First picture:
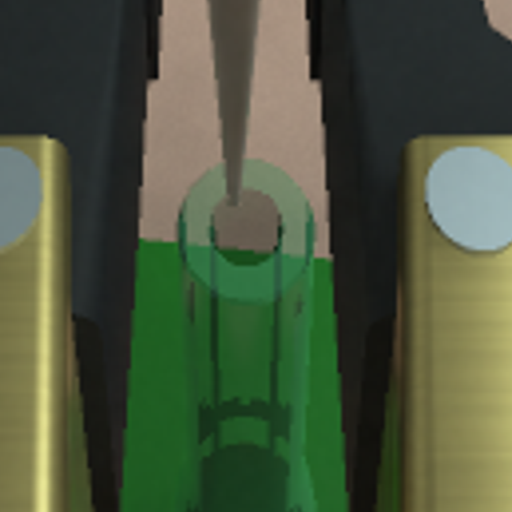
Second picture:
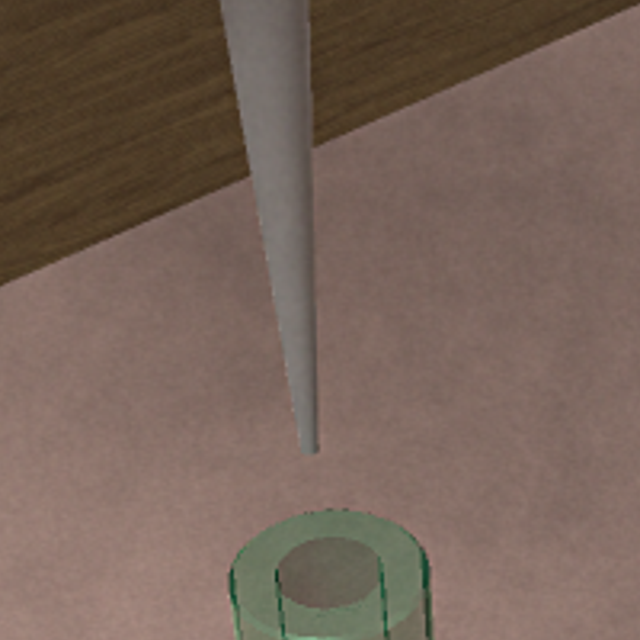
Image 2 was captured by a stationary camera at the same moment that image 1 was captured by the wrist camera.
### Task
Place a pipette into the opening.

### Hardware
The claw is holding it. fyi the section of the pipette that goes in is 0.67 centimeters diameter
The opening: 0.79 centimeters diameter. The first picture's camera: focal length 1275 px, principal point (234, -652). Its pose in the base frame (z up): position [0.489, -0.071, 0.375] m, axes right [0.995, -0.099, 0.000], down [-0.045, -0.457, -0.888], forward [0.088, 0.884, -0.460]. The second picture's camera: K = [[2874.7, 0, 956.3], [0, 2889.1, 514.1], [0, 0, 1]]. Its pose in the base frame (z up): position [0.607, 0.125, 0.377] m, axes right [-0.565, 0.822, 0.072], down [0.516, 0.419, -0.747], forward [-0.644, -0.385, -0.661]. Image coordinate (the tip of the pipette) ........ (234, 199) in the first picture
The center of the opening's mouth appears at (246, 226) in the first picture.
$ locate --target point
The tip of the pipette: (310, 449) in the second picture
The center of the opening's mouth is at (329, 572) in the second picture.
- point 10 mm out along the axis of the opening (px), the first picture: (246, 171)
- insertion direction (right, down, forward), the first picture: [0.00, 0.89, 0.46]
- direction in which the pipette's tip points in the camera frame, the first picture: [0.00, 0.89, 0.46]
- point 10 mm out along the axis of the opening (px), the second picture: (319, 470)
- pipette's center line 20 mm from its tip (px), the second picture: (287, 226)
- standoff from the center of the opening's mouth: 9.6 mm
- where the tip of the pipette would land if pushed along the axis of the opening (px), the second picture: (319, 547)
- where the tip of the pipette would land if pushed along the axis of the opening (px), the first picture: (234, 252)
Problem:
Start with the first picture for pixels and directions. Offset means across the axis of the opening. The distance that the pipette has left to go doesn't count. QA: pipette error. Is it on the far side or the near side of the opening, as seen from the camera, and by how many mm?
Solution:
Near side, 2.6 mm
